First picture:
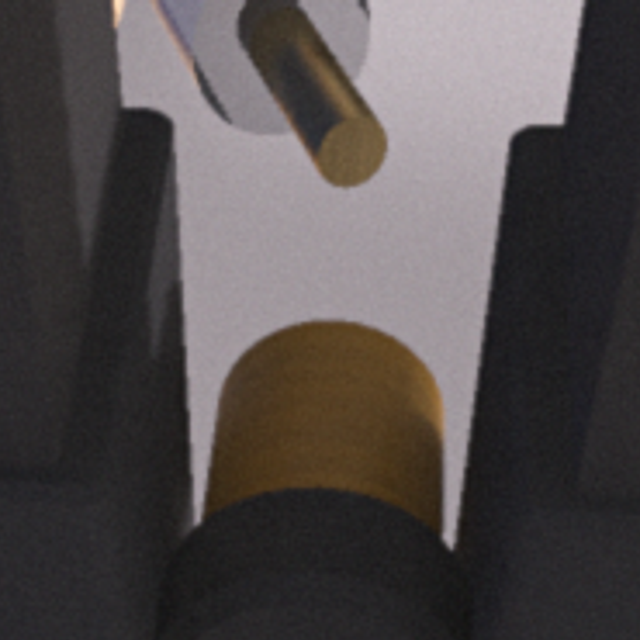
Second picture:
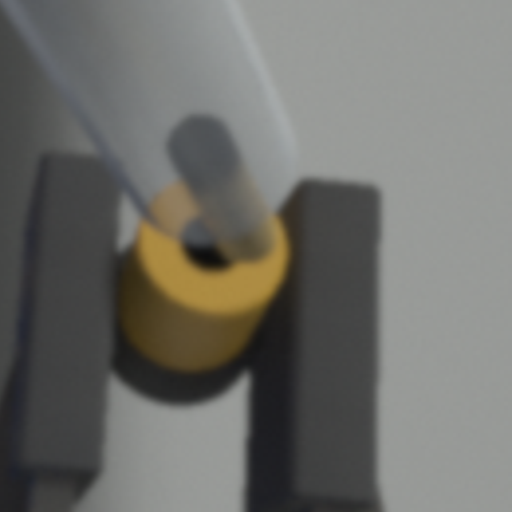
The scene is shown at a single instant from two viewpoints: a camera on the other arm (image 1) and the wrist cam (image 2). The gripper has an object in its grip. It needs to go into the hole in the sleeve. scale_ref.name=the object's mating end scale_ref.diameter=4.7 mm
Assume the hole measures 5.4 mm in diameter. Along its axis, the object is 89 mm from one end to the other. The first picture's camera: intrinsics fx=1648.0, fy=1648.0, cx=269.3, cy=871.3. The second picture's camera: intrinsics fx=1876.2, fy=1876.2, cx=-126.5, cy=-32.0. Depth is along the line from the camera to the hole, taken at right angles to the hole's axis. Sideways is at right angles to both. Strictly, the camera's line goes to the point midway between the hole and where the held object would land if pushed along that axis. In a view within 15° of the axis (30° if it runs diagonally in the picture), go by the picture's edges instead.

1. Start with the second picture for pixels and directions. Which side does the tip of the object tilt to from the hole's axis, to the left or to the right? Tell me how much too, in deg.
19 degrees right
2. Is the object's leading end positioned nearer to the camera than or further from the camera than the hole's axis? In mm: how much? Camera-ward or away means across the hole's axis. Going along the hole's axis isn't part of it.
5.8 mm nearer
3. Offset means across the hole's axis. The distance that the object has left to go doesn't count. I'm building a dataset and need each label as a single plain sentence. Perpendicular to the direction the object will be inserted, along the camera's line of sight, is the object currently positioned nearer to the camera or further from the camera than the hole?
It is positioned nearer to the camera.
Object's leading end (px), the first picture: (352, 153)
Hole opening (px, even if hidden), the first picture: (330, 416)
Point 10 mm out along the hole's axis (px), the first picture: (338, 318)
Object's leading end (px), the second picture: (248, 237)
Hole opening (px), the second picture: (211, 243)
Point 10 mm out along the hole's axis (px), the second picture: (229, 200)
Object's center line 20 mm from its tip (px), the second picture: (192, 131)
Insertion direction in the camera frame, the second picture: [0.00, 0.48, 0.87]
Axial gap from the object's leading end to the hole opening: 18.1 mm
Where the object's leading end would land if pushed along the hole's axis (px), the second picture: (212, 312)
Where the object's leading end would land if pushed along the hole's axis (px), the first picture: (340, 319)
